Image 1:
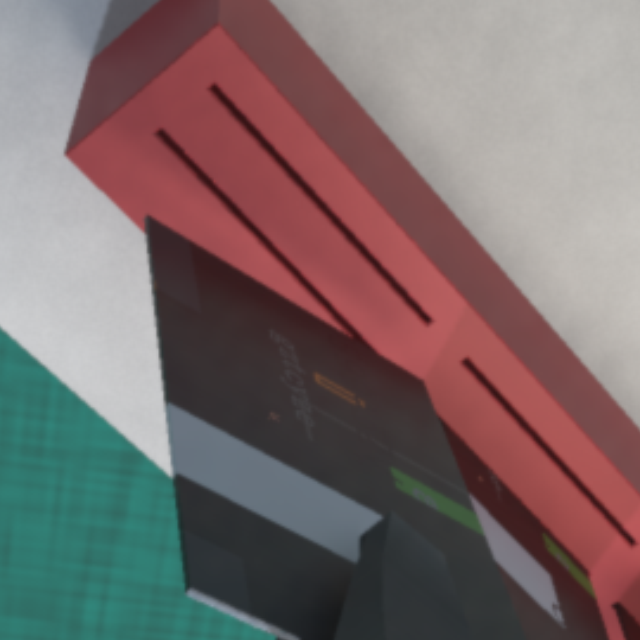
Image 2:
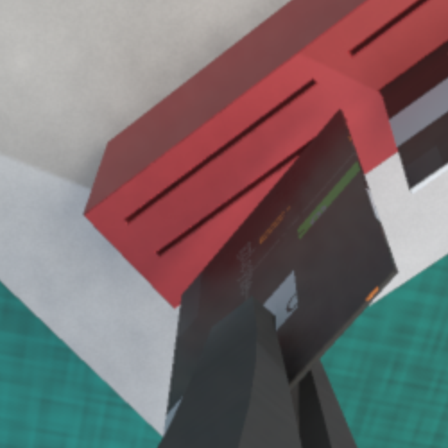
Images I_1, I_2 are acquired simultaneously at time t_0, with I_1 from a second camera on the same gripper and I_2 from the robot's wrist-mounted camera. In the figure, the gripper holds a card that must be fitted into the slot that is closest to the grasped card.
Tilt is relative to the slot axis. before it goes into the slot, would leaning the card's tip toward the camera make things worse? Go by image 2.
no
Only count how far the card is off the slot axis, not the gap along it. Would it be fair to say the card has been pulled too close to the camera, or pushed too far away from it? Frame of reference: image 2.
pulled
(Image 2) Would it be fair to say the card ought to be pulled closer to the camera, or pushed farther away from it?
pushed
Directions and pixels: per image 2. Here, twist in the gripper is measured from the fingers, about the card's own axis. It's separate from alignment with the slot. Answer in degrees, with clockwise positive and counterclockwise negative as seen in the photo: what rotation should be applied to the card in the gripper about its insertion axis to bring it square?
+7°
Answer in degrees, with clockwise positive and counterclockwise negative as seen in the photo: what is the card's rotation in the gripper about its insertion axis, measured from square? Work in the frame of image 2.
-7°
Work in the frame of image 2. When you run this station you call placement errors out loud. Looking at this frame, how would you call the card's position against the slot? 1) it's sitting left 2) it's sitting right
2
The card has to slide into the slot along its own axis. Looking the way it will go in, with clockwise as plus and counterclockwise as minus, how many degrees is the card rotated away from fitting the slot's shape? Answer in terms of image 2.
-13°
